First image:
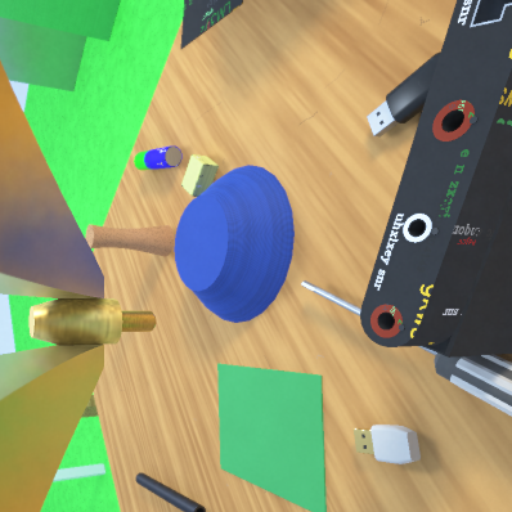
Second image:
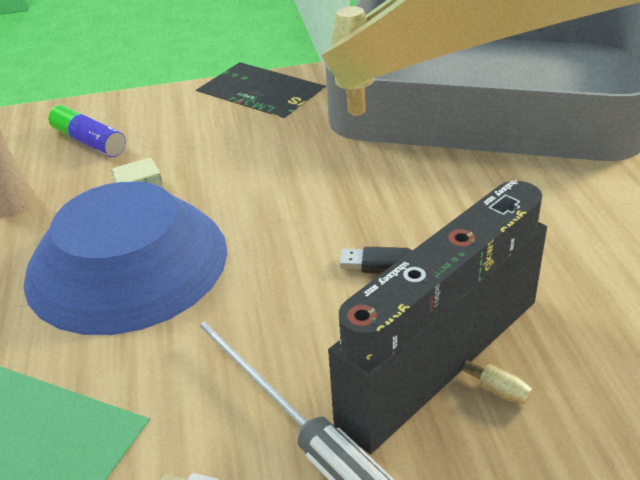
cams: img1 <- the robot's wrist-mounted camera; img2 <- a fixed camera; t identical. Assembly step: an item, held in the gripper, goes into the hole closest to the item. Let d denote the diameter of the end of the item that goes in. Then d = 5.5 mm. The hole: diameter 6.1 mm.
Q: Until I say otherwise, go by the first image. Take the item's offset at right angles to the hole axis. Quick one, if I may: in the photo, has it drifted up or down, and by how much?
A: Up, 1.1 mm
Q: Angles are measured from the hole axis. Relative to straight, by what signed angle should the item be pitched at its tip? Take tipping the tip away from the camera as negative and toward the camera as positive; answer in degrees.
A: -2°
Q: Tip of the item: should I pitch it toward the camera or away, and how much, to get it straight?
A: Away, 2°
